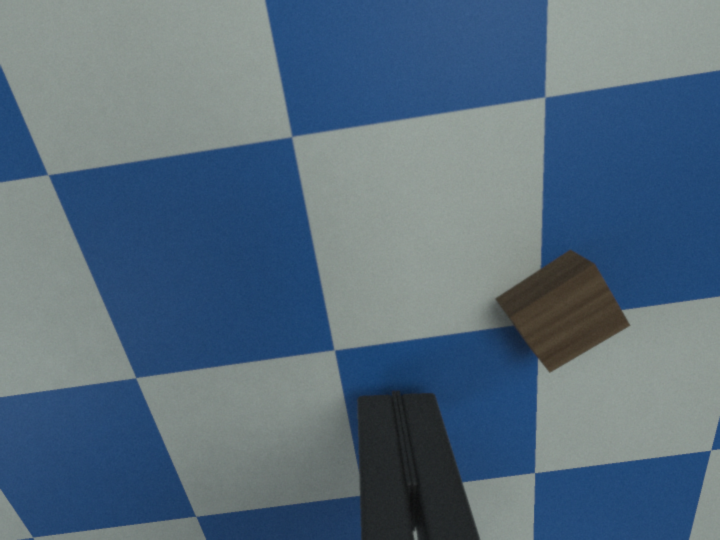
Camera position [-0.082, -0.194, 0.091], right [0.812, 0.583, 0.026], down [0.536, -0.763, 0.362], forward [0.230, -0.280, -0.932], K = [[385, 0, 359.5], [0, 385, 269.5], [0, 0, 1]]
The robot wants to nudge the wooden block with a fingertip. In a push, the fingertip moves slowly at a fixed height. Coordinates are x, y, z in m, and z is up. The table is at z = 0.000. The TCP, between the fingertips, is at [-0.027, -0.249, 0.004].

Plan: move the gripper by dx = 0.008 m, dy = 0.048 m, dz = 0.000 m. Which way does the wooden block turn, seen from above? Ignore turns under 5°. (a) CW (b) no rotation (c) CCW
a

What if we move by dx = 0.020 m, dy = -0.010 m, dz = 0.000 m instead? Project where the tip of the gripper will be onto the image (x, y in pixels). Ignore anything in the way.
[426, 461]

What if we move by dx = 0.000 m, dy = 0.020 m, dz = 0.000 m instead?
[441, 361]

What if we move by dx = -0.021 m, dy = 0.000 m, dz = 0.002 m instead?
[333, 379]
